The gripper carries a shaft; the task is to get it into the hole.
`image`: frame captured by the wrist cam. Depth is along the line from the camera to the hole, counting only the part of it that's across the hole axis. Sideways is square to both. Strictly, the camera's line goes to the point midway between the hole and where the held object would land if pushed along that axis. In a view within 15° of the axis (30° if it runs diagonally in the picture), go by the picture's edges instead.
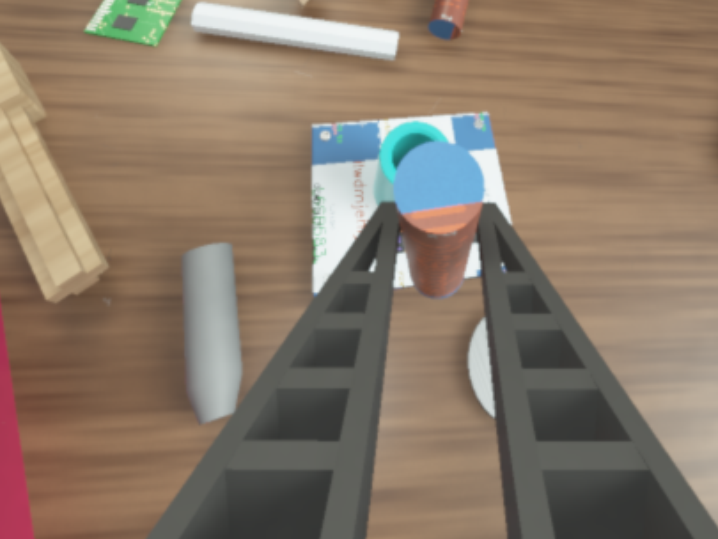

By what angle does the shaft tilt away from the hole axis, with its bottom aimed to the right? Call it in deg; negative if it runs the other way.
7.9
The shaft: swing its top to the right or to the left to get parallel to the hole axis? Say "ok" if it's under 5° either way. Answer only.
Right
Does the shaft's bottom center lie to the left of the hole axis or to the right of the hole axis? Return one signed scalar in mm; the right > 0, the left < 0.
20.8
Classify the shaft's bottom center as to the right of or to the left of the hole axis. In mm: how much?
Right, 20.8 mm
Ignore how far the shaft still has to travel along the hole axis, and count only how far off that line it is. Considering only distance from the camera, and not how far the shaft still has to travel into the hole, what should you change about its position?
Move it farther from the camera
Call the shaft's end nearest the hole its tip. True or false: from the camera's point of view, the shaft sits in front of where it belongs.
True
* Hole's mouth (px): x=416, y=155
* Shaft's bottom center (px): x=437, y=267
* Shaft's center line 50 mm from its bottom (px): x=438, y=219
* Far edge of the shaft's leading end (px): x=449, y=239
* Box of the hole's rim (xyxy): [391, 131, 441, 180]
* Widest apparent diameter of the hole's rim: 50 px
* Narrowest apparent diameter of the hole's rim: 48 px
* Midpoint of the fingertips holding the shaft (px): x=438, y=210
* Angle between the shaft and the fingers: 47.1°
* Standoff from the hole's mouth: 12.6 mm
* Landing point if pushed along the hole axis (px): x=431, y=274
